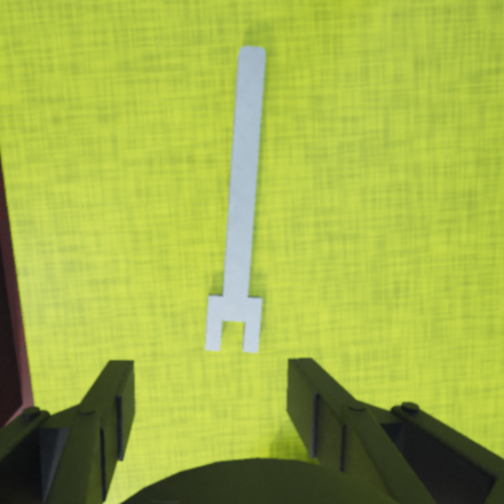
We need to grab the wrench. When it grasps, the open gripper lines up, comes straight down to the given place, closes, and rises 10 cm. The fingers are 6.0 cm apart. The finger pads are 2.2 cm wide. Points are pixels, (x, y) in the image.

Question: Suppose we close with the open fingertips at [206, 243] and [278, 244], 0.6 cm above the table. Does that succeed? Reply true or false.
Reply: true
